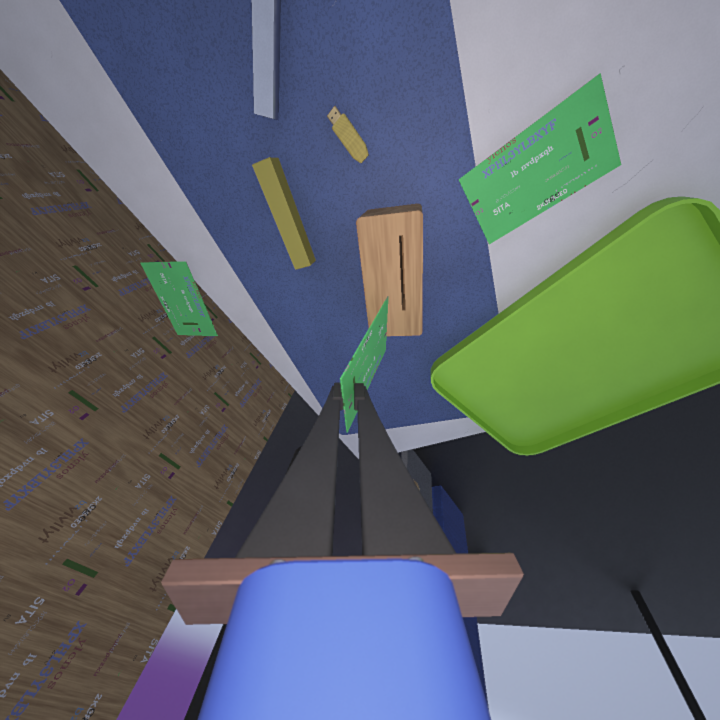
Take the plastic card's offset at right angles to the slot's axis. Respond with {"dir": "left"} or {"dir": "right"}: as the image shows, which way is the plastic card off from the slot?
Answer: {"dir": "left"}
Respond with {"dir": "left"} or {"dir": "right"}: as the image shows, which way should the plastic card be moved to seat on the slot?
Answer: {"dir": "right"}
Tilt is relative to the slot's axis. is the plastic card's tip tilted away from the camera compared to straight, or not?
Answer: no
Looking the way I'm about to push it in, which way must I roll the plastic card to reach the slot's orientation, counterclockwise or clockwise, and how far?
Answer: Counterclockwise, 8°.
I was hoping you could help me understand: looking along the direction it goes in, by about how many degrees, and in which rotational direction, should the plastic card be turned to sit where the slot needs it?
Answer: 8° counterclockwise
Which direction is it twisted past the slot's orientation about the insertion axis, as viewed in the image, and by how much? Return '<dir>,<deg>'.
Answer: clockwise,8
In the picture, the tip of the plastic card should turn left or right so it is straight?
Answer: left
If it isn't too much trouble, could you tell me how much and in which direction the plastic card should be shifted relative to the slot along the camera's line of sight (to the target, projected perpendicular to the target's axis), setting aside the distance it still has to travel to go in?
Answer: 38.5 mm toward the camera
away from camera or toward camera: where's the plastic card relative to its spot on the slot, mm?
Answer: away from camera, 38.5 mm
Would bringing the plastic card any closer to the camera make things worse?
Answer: No
